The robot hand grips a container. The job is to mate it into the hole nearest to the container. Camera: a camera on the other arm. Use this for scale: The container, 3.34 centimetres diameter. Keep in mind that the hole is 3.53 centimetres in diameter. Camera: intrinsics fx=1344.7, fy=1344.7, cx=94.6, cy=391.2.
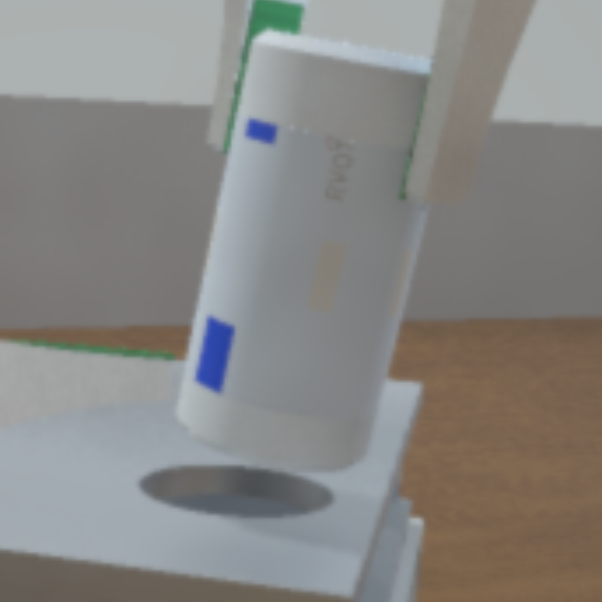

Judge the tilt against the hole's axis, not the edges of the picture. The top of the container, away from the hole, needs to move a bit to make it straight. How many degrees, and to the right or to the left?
8° to the left

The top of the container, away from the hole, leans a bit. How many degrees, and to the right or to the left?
8° to the right

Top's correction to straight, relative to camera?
4° away from the camera.

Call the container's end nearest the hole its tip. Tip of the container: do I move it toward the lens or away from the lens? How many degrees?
Toward the lens, 4°

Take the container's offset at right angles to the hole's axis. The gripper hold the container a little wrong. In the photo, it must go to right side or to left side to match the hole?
Left side

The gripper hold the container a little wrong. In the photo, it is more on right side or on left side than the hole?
Right side

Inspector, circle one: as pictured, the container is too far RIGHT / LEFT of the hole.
Right

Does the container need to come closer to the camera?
No.

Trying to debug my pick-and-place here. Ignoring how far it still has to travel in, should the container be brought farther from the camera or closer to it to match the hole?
Farther
